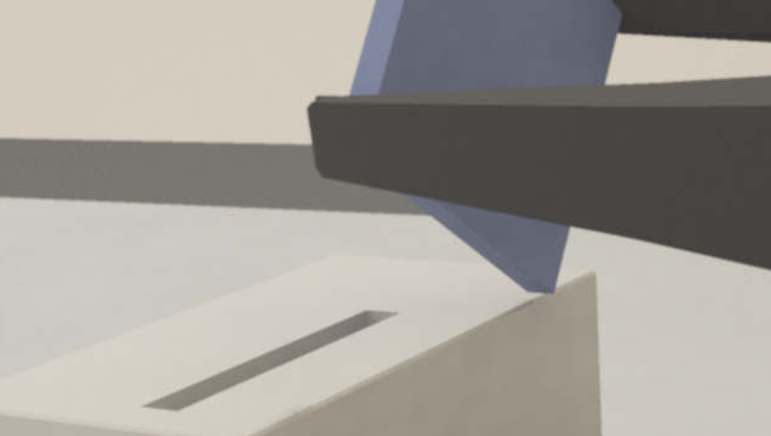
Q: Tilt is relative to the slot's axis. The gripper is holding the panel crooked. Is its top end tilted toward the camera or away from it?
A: away
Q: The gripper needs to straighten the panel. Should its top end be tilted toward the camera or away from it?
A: toward
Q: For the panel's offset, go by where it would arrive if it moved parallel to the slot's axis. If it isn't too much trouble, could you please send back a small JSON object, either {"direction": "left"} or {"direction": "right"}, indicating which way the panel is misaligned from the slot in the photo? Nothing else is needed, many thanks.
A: {"direction": "right"}
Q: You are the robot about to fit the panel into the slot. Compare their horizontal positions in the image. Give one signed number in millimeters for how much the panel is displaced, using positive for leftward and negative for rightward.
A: -28.0 mm
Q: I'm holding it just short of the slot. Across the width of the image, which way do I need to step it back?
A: To the left.
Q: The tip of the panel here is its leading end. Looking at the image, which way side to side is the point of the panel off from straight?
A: Left
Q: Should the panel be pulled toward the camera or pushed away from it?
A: pulled
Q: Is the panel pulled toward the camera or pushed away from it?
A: pushed
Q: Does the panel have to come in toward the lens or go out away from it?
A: in
